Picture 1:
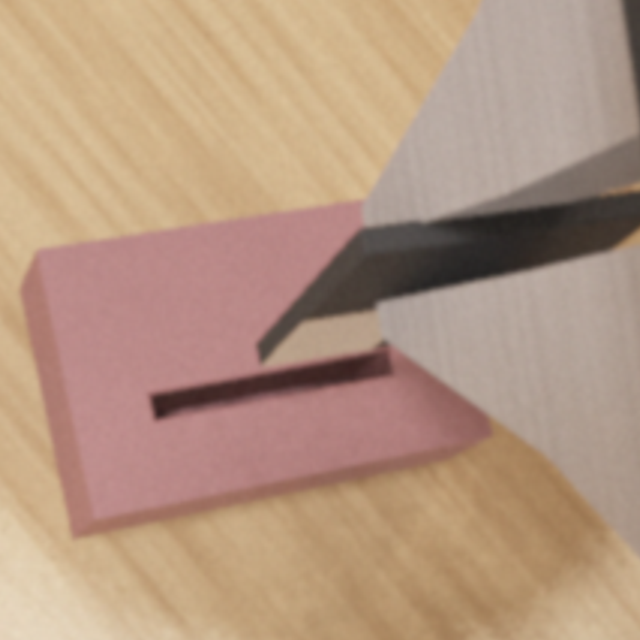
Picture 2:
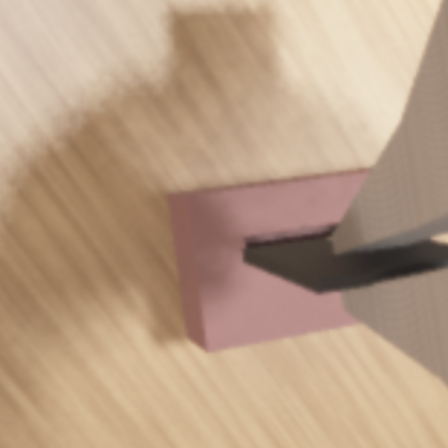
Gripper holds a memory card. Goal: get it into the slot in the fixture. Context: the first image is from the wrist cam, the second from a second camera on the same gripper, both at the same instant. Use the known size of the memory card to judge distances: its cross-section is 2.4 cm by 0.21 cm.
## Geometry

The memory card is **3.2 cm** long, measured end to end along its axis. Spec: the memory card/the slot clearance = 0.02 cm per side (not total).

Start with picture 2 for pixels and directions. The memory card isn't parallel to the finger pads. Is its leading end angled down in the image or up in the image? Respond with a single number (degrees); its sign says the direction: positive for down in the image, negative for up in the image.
-13
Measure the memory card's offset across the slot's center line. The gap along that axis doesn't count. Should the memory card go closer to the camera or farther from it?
Farther
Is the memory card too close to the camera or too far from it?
Too close
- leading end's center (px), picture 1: (385, 335)
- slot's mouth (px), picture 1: (274, 384)
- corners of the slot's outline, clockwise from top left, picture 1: (149, 394), (388, 349), (394, 374), (155, 420)
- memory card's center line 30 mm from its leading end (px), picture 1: (506, 228)
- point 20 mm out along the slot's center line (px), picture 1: (331, 335)
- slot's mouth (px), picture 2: (314, 234)
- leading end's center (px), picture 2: (317, 245)
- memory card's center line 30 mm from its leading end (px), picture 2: (400, 270)
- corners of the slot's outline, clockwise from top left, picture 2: (244, 237), (378, 217), (380, 231), (246, 252)
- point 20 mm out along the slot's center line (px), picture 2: (360, 243)
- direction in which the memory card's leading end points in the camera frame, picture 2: [-0.39, -0.16, 0.91]
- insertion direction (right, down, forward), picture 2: [-0.39, -0.13, 0.91]
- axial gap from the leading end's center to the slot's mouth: 0.0171 m
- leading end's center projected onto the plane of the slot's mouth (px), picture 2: (281, 237)
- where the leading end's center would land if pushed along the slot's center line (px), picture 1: (332, 376)
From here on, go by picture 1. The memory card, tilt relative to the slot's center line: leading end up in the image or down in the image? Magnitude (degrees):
down, 2°
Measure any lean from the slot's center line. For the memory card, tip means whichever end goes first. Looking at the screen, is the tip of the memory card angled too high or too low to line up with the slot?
Too low
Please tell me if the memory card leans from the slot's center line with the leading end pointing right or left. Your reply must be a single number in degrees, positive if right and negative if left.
0
